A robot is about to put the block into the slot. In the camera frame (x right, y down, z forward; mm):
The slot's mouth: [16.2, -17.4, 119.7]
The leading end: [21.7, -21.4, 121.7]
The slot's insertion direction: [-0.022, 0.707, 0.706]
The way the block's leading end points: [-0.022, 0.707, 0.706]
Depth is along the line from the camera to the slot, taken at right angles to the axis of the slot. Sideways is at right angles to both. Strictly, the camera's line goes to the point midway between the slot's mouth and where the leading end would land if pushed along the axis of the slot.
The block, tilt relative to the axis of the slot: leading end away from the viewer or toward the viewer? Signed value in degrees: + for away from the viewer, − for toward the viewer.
0
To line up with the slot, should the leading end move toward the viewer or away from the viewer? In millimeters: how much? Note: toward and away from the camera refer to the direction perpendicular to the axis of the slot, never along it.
Toward, 5.3 mm
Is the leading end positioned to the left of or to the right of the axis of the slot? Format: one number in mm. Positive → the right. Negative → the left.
4.5
